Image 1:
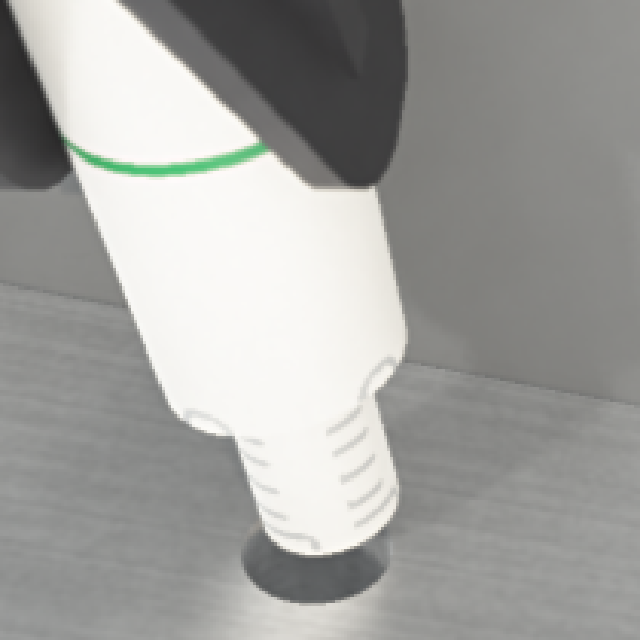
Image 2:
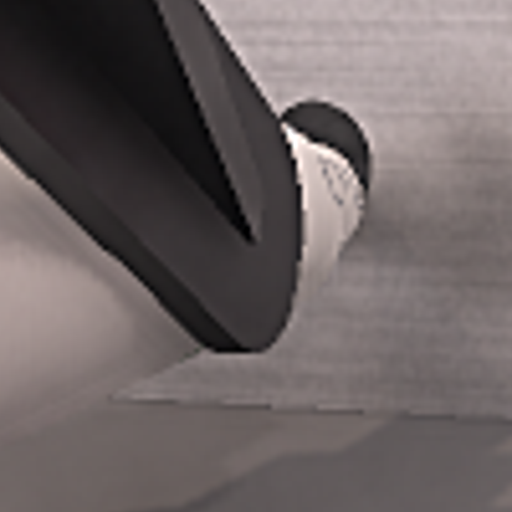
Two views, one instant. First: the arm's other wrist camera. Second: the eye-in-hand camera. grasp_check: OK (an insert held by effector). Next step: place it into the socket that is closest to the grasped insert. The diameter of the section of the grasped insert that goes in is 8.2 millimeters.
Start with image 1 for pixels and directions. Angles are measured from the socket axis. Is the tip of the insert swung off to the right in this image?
Yes.
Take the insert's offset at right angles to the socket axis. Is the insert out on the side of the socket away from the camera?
Yes
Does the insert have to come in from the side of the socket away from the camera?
Yes
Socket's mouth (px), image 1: [317, 550]
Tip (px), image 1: [333, 509]
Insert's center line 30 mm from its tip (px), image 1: [217, 128]
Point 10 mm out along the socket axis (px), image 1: [325, 437]
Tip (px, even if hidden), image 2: [306, 199]
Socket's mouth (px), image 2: [316, 162]
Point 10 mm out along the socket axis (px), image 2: [228, 174]
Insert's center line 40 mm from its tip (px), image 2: [48, 267]
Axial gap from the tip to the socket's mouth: 1.2 mm
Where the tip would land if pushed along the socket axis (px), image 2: [316, 197]
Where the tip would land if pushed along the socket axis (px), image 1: [332, 522]
